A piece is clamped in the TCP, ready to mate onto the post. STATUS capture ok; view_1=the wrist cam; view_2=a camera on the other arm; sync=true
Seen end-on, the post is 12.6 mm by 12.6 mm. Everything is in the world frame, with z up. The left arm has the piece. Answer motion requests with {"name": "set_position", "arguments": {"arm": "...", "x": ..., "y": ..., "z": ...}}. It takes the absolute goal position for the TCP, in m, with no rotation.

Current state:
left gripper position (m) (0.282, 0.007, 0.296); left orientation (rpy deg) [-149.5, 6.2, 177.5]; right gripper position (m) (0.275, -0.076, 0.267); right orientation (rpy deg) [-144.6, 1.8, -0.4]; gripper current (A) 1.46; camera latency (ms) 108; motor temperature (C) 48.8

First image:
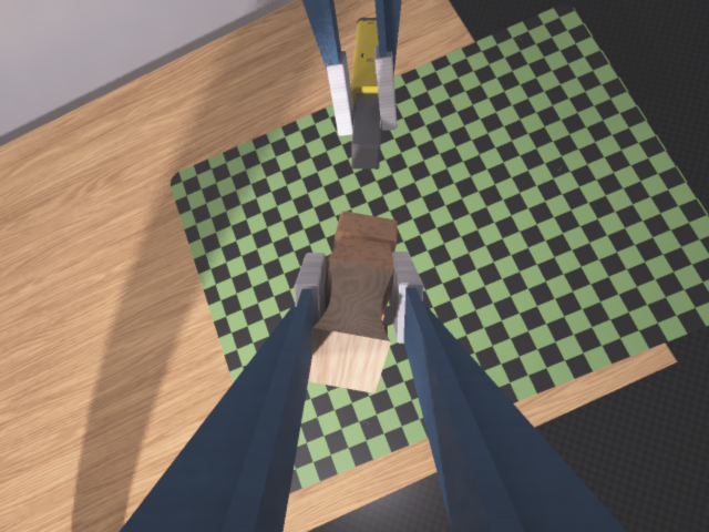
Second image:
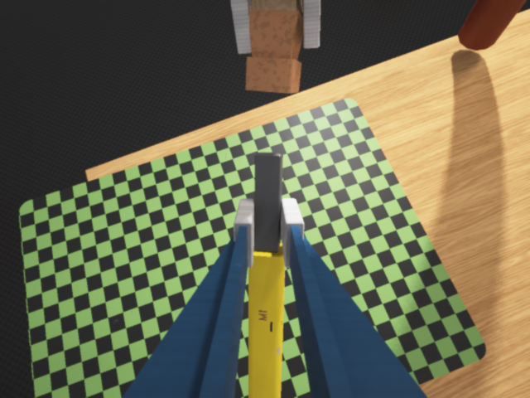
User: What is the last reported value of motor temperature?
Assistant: 48.8 C
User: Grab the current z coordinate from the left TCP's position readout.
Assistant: 0.296
